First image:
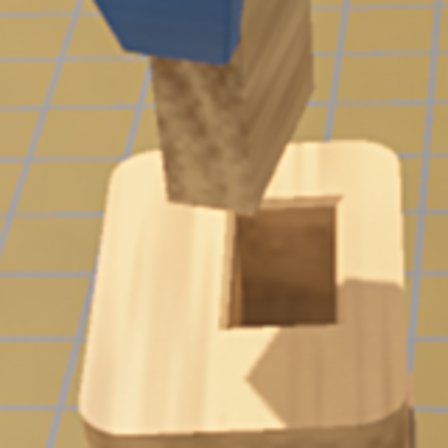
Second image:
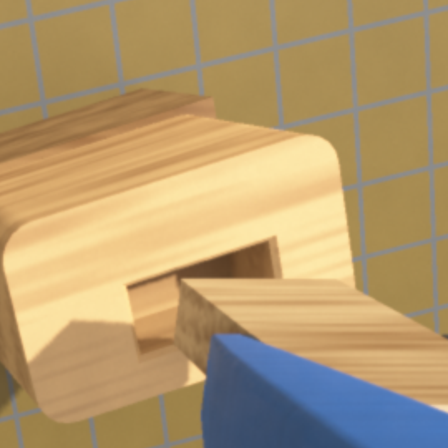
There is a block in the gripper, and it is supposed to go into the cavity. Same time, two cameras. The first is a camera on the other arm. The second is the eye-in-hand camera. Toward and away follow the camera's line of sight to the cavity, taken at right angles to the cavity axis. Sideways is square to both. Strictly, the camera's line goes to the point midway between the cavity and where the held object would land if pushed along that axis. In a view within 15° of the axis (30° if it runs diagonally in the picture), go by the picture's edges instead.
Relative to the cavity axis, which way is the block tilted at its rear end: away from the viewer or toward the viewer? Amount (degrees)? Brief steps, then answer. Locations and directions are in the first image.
If it were straight, the block would be seen about 60° from end-on
It's seen about 53° from end-on
Its rear end leans 60 - 53 = 7° toward the viewer, so its tip points away from the viewer
So: 7° toward

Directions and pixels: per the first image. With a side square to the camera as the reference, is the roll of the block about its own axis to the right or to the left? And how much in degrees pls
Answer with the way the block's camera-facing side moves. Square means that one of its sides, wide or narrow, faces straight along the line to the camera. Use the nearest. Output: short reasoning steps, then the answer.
Across its tip, its midline runs from (204, 142) to (281, 153)
Square to the camera, that would run from (202, 151) to (283, 144)
So it's rolled about 21° to the left
So: 21° left

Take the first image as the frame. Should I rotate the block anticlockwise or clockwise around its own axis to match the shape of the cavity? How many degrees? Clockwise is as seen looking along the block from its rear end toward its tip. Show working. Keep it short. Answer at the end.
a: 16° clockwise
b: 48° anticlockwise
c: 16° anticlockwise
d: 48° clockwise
Across its tip, its midline runs from (204, 142) to (281, 153)
Matched to the cavity, that would run from (202, 149) to (283, 146)
So it's rolled about 16° clockwise
So: c

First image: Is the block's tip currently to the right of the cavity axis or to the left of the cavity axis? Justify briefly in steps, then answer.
Tip at (242, 148), cavity at (283, 259)
Gap along the axis ≈ 16.1 mm
Pushed straight in, it lands at (252, 267)
Its miss has a component of 31.8 px to the left
Scale that way ≈ 8.11 px/mm
Offset = 31.8 / 8.11 = 3.9 mm
So: left

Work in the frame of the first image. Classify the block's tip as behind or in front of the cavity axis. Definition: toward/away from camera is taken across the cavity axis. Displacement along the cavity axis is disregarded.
in front

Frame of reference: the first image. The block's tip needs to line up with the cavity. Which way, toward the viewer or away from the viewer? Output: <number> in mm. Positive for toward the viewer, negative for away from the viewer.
-1.0
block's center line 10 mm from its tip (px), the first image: (236, 73)
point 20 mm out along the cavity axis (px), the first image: (273, 110)
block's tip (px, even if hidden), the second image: (252, 310)
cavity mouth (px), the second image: (207, 299)
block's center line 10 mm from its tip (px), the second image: (286, 335)
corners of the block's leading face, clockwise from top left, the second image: (182, 281), (330, 281), (320, 339), (175, 339)
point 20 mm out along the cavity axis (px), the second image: (279, 339)
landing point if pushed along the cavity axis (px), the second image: (196, 281)

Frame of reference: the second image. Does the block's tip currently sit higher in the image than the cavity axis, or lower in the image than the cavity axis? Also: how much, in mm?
1.9 mm higher

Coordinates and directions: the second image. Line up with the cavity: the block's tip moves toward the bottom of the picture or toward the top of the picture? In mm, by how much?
1.9 mm down
